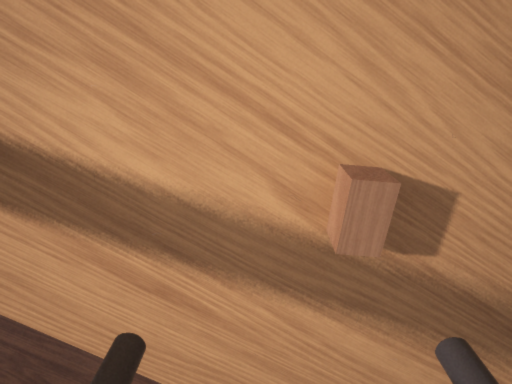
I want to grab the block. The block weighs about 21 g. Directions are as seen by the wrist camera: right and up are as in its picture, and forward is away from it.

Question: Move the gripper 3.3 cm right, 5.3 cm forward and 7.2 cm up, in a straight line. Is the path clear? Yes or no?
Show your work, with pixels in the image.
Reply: Path of the gripper's tip: [289, 345] to [339, 162]
Height above the table: 10.0 cm to 2.3 cm
Nothing is in the way.
Answer: Yes

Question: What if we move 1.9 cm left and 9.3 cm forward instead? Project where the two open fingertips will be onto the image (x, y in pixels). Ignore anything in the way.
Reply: [169, 273] and [322, 275]

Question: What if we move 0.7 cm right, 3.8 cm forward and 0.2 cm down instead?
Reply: [188, 307] and [401, 309]

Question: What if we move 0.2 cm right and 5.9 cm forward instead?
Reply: [188, 290] and [374, 292]

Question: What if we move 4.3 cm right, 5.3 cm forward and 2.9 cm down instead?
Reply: [261, 347] and [454, 350]
